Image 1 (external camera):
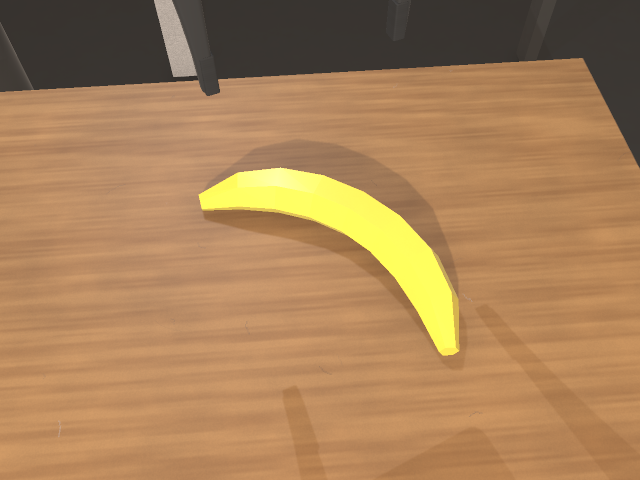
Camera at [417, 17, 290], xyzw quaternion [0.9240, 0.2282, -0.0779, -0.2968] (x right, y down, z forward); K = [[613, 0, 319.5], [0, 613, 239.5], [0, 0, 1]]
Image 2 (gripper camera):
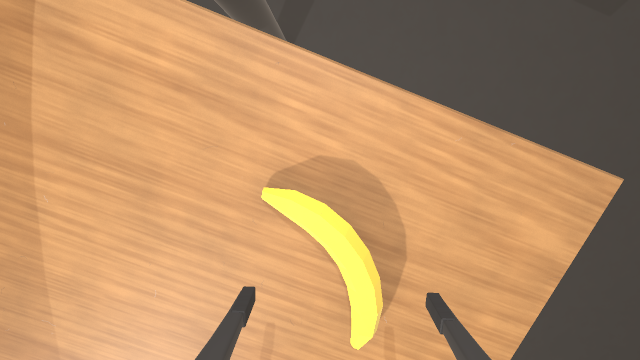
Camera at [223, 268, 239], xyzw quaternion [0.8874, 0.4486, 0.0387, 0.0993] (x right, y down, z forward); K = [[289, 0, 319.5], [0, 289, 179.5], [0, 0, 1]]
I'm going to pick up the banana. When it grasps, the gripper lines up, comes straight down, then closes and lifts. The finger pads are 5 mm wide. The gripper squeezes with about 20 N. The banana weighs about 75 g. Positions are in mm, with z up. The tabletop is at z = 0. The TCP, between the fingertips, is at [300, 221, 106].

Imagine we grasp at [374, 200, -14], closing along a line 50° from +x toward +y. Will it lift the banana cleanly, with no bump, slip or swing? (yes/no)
no
